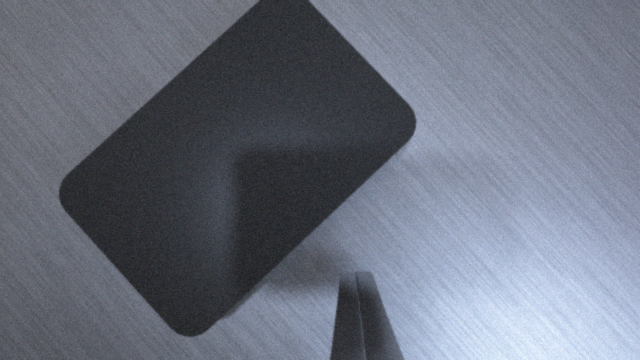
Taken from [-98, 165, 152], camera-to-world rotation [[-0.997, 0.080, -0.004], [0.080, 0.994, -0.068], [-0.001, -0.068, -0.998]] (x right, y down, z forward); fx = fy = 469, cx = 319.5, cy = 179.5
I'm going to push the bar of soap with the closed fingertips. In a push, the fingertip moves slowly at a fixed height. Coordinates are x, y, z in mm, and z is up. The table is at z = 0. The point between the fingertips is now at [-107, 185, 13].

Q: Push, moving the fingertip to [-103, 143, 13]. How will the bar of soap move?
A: It slides, and turns counterclockwise by about 25° (seen from above).
